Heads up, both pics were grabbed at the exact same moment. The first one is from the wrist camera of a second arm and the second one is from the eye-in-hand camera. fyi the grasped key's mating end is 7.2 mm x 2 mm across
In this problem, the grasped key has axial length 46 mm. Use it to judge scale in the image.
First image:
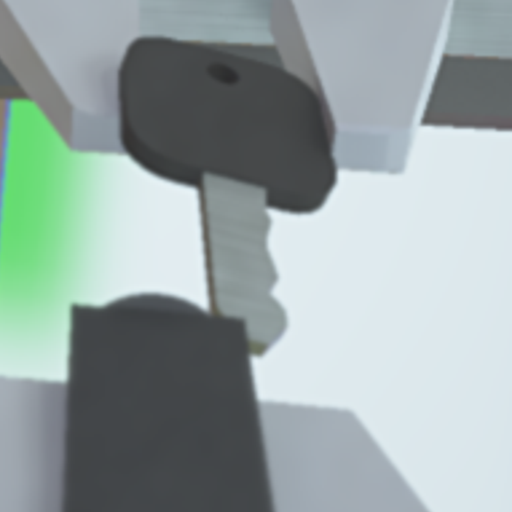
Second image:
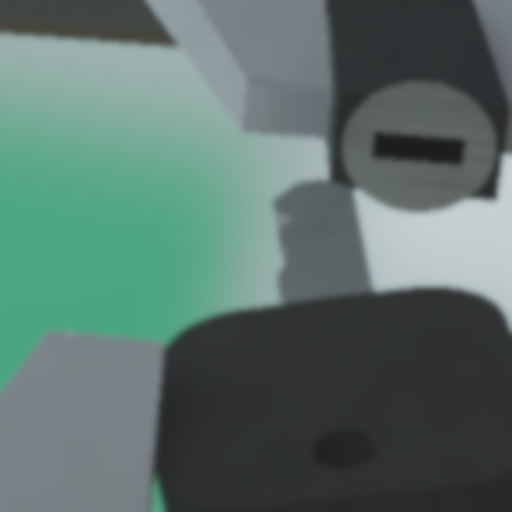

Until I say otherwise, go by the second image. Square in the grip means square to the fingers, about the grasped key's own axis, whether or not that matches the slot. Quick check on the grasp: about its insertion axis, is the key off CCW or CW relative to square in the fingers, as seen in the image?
CCW
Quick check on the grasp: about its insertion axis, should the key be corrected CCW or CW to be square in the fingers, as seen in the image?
CW
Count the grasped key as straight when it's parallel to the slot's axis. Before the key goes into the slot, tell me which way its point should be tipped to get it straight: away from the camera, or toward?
Toward
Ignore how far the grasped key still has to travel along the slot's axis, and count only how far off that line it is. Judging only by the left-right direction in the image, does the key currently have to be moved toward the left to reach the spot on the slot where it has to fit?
No
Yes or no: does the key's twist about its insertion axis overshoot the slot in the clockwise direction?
No
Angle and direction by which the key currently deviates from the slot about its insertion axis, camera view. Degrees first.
14.6° counterclockwise
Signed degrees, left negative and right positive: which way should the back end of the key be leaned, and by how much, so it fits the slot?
-2.0°
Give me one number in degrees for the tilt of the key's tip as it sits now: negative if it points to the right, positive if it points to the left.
+2.0°
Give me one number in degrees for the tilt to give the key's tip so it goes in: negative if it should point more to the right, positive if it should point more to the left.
-2.0°
